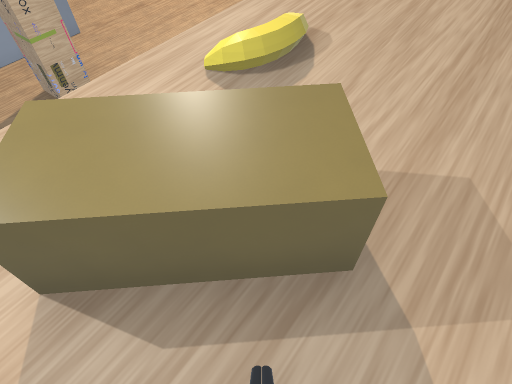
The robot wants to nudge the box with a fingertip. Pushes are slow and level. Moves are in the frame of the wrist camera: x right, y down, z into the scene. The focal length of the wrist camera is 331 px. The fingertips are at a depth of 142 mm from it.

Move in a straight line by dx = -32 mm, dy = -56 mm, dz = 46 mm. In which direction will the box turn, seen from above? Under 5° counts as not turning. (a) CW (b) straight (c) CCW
b
